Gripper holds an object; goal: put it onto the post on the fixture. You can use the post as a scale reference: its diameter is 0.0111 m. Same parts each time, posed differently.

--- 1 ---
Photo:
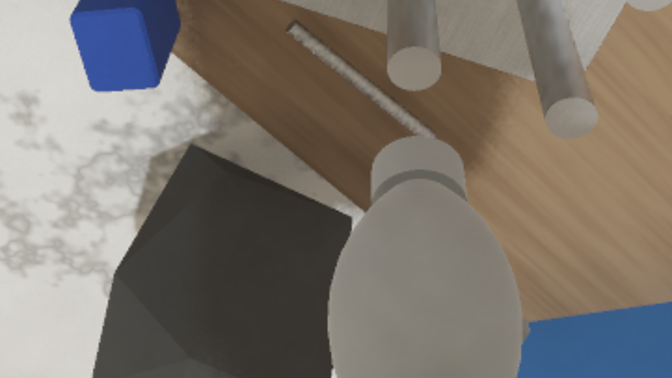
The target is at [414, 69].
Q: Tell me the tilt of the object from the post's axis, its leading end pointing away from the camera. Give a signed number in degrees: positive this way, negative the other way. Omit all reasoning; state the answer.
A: 0

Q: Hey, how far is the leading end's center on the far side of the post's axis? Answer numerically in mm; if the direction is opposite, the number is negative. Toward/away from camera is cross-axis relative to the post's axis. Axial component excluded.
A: 0.1

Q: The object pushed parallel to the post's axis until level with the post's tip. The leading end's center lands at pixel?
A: [413, 69]

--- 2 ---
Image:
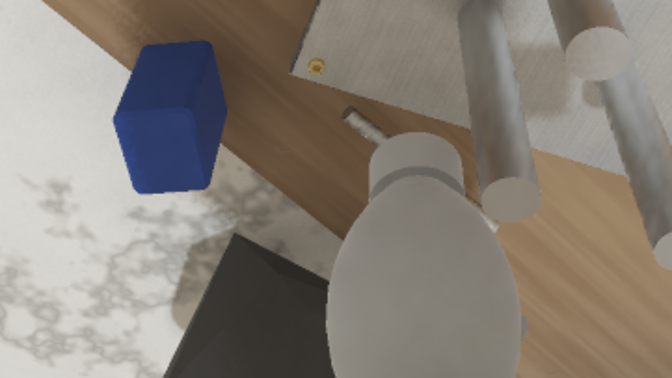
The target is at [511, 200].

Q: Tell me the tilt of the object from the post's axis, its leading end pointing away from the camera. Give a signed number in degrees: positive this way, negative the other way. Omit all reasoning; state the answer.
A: -1

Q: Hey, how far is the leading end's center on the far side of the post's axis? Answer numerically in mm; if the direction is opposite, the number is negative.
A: -12.8

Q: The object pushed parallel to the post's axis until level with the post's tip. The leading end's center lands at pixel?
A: [415, 155]

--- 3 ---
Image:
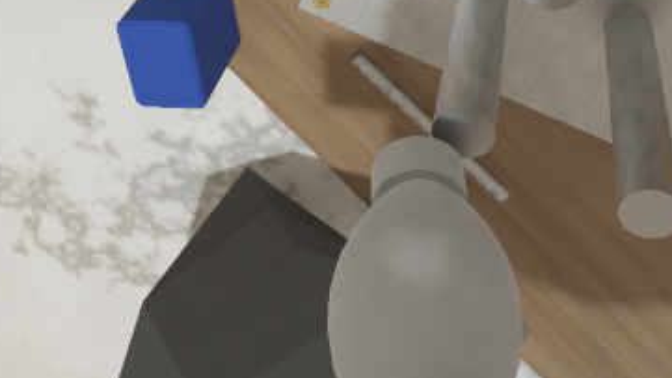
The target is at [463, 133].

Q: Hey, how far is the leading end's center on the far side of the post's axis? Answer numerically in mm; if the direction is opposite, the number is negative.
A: 7.1

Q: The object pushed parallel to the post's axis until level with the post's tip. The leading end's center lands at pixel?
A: [420, 156]

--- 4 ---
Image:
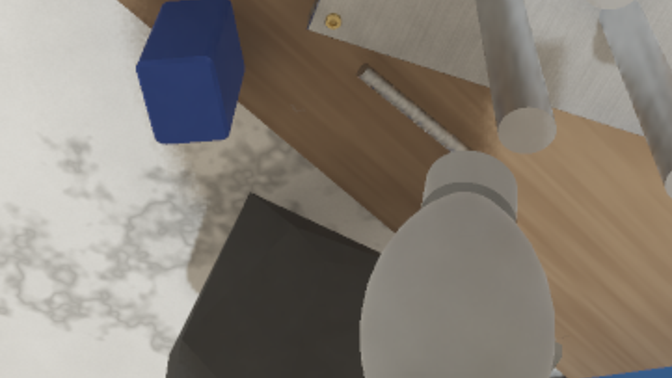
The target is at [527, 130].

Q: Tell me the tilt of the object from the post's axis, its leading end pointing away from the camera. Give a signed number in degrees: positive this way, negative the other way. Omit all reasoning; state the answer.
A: 4

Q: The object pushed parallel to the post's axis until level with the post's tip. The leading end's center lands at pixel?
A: [465, 136]

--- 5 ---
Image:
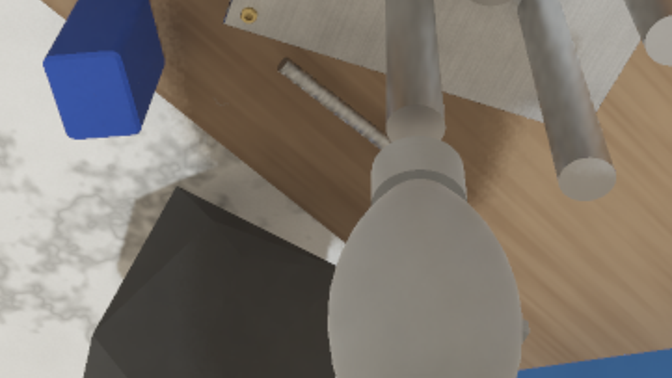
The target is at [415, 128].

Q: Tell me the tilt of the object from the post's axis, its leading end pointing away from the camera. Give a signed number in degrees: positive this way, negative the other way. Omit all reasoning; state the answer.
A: 0

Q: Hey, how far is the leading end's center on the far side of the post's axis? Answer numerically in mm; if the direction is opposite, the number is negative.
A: 0.0

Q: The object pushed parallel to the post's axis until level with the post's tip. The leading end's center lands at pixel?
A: [415, 128]
